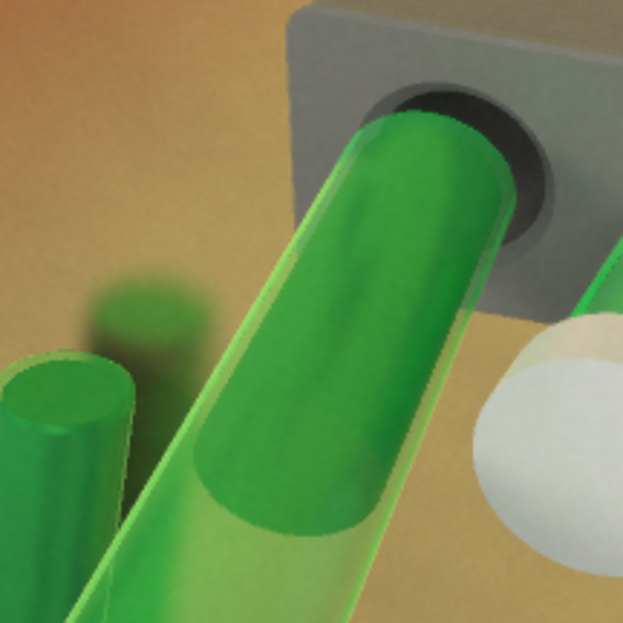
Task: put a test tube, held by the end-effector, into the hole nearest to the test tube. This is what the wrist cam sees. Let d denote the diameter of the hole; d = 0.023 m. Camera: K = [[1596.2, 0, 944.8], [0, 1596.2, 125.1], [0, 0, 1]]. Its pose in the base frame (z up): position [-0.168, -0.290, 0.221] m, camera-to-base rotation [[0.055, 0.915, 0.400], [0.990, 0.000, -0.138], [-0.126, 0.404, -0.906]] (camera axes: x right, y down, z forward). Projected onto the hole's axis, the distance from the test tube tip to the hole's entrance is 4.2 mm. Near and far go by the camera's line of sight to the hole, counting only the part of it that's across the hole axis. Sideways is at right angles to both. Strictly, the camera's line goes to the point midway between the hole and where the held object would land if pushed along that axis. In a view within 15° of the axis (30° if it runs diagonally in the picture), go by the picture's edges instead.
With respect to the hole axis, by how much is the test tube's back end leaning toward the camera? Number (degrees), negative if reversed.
-1

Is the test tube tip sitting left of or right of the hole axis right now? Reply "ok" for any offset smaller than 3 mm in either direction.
ok

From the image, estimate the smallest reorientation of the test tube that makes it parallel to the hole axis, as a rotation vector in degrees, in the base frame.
[7, -8, 0]

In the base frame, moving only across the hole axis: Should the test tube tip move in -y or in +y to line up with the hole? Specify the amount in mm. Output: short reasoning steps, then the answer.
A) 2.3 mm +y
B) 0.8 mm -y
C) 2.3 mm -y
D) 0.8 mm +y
Move right ≈ 1.9 mm, along [0.74, 0.68, 0.00]
Move away from the camera ≈ 0.6 mm, along [0.68, -0.74, 0.00]
y: 1.9 × 0.68 + 0.6 × -0.74 = 0.8 mm
So: D

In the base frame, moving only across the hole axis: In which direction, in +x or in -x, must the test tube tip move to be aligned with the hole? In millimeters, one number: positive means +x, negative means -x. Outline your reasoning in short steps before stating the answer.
Move right ≈ 1.9 mm, along [0.74, 0.68, 0.00]
Move away from the camera ≈ 0.6 mm, along [0.68, -0.74, 0.00]
x: 1.9 × 0.74 + 0.6 × 0.68 = 1.8 mm
So: 1.8

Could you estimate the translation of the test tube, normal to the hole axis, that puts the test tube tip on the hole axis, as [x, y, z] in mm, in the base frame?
[1.8, 0.9, 0.0]

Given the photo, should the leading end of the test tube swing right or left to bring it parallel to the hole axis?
right

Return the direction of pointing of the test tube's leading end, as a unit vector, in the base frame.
[-0.14, -0.12, -0.98]

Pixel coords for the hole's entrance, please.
(453, 178)

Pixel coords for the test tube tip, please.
(431, 180)

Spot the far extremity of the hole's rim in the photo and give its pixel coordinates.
(403, 231)

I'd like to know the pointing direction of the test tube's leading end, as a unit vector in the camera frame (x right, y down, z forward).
[0.00, -0.53, 0.85]

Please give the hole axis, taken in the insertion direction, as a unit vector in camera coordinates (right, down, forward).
[0.13, -0.40, 0.91]

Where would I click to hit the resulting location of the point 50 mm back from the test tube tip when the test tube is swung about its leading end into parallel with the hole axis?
(217, 403)

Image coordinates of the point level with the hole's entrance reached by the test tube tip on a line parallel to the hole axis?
(444, 166)
